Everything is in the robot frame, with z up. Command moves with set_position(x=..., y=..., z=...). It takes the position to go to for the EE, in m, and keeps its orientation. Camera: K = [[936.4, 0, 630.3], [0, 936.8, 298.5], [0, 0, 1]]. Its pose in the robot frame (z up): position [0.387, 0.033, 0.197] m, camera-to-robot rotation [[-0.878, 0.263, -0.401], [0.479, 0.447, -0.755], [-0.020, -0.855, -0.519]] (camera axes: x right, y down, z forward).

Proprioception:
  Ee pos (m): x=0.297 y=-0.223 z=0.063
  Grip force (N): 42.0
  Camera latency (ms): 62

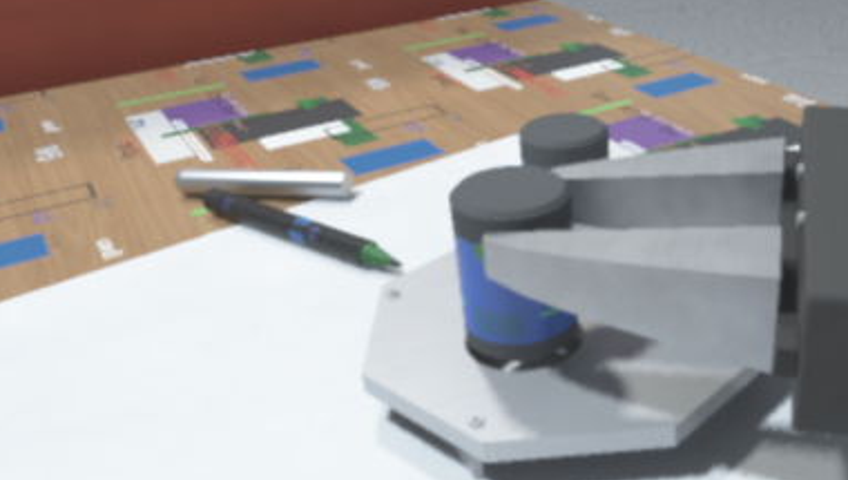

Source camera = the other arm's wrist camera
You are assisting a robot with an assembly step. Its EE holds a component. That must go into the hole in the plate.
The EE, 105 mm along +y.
set_position(x=0.297, y=-0.118, z=0.063)
